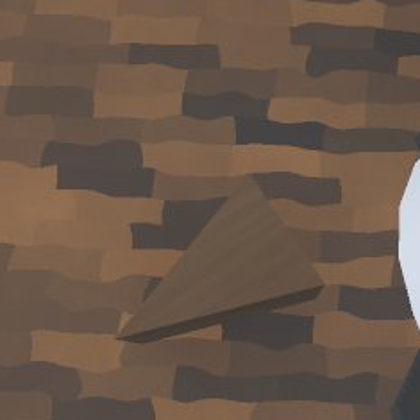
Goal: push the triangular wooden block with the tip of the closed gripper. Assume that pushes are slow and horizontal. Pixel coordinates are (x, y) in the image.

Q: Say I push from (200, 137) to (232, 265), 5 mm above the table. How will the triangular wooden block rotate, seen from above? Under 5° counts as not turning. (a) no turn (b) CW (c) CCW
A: b
